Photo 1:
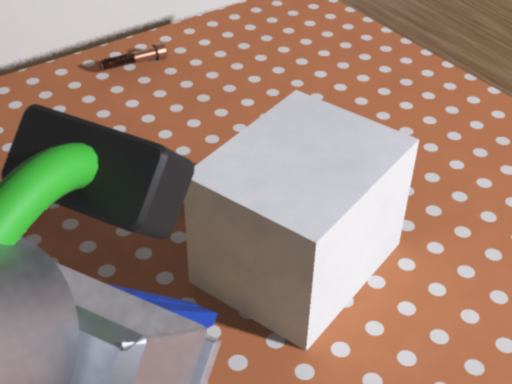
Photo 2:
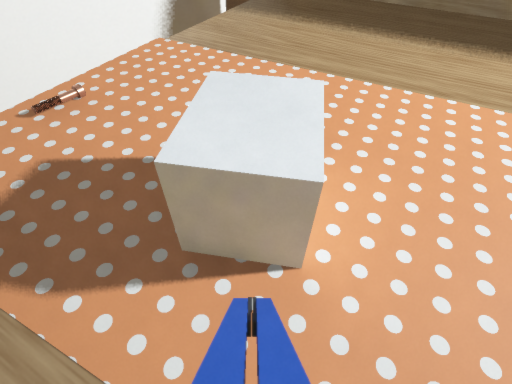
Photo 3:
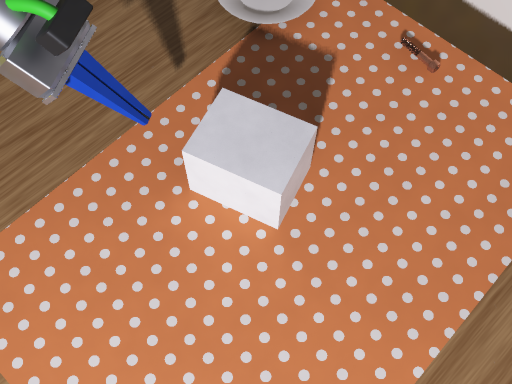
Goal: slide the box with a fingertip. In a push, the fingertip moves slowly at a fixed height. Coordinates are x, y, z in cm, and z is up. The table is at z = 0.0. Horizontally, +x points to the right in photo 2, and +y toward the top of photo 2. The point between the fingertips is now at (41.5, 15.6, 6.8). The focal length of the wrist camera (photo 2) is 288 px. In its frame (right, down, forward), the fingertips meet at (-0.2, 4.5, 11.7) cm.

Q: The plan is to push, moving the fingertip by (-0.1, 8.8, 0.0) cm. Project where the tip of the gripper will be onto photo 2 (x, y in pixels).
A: (251, 161)

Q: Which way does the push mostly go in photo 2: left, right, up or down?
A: up

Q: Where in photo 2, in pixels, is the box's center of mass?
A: (253, 164)

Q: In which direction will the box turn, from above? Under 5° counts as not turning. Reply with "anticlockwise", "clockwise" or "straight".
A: straight
